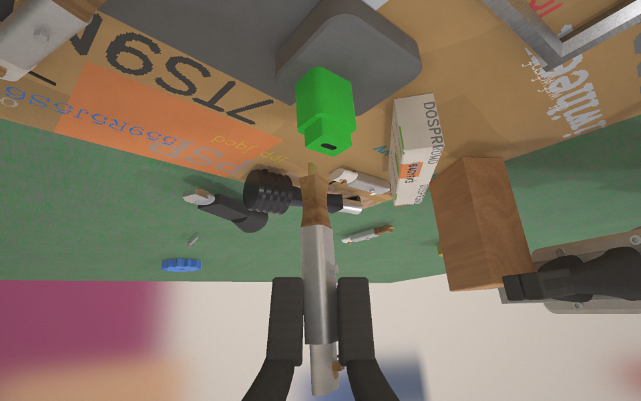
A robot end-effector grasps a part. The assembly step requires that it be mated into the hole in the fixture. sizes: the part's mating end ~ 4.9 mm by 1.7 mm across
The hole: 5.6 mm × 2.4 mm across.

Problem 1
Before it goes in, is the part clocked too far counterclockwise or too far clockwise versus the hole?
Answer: clockwise

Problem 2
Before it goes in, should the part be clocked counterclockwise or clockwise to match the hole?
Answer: counterclockwise

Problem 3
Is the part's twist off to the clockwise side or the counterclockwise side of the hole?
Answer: clockwise

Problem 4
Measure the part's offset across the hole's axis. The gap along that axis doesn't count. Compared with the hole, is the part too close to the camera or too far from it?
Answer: Too far

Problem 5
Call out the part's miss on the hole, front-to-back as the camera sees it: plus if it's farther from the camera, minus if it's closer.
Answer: +2.5 mm

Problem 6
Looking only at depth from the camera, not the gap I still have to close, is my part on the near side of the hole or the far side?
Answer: It's on the far side.

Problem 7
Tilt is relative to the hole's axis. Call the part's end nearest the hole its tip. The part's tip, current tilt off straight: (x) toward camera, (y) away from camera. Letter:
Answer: x

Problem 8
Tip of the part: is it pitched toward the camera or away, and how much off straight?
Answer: Toward, 2.7°

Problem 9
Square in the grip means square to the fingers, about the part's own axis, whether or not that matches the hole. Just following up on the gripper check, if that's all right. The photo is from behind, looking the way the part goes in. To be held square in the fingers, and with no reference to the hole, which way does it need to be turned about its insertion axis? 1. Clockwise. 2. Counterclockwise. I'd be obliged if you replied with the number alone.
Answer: 1

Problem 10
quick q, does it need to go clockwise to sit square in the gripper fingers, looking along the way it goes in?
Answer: yes

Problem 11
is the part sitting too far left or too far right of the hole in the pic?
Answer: too far left

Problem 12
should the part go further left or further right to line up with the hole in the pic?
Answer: further right
